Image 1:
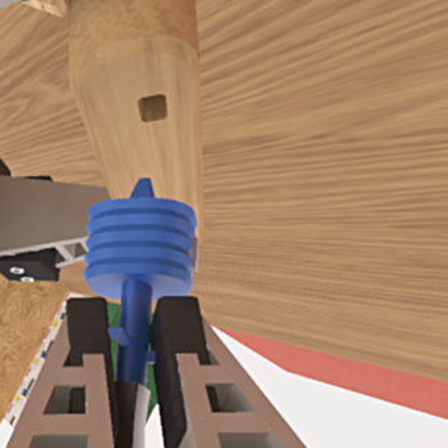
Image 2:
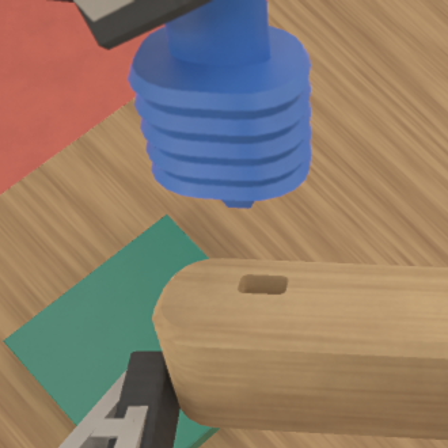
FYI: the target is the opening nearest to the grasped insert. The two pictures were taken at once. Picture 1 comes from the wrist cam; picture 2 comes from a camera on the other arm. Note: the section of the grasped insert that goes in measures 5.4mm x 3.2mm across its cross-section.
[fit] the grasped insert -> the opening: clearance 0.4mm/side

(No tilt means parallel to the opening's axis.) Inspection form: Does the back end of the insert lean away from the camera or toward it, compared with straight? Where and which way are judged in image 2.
The back end leans 7.3° toward the camera.
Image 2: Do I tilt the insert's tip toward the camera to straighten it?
Yes.
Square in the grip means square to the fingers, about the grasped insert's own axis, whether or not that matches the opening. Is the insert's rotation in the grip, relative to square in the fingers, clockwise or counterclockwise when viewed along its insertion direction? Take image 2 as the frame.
Counterclockwise
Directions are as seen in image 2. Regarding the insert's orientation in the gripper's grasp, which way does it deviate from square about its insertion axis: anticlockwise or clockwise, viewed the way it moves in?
Anticlockwise
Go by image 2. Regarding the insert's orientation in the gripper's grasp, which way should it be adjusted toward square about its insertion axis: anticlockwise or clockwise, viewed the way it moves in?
Clockwise
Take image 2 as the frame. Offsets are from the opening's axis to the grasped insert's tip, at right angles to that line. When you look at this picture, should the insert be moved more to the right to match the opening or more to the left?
right
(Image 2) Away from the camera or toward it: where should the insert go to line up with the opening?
Away from it
